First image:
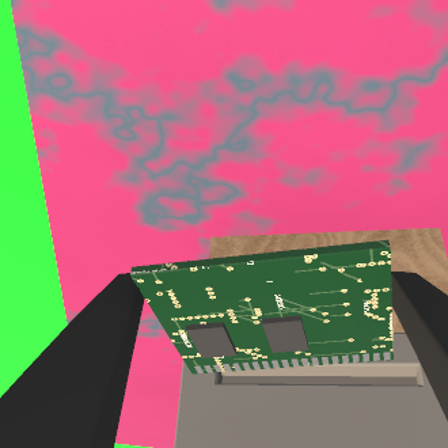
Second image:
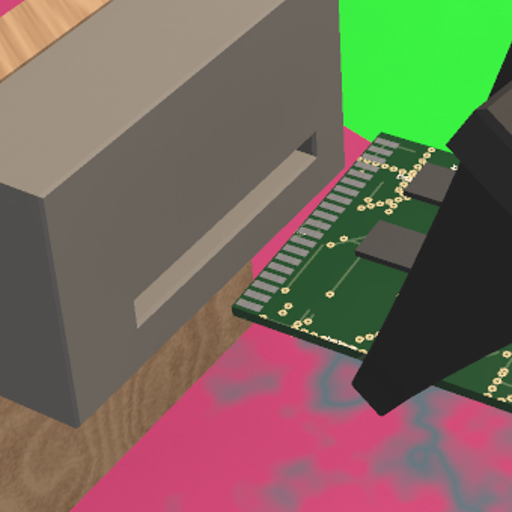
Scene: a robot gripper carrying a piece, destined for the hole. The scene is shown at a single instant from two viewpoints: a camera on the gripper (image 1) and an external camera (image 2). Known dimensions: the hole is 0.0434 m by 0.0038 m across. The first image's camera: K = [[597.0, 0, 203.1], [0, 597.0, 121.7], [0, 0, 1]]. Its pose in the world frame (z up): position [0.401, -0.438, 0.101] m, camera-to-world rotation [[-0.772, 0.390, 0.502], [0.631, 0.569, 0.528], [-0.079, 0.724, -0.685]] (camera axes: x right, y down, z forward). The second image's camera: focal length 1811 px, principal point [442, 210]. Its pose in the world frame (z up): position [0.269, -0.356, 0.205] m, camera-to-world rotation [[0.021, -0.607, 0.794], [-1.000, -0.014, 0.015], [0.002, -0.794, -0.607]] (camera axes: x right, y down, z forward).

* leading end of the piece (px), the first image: [289, 363]
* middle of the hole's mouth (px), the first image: [315, 374]
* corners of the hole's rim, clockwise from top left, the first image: [218, 365], [418, 365], [421, 383], [216, 382]
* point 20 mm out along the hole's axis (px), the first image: [308, 334]
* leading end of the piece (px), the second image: [309, 218]
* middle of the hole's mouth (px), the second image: [231, 224]
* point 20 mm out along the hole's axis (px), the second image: [353, 268]
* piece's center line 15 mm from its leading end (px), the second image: [405, 249]
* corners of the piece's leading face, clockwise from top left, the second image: [379, 132], [380, 140], [232, 314], [231, 305]
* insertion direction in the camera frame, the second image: [-0.87, -0.30, 0.39]
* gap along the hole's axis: 10.1 mm
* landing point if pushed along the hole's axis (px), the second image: [249, 197]
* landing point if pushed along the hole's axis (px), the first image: [293, 382]

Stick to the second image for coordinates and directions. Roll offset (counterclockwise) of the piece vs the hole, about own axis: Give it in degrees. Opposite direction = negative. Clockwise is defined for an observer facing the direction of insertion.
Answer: +3

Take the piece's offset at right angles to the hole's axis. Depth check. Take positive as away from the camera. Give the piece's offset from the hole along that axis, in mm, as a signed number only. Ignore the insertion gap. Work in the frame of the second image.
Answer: +2.2

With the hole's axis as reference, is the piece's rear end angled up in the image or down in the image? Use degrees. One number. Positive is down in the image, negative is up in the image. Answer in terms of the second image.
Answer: -1

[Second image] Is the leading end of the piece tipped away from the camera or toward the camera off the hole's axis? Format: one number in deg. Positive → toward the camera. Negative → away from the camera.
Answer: +2
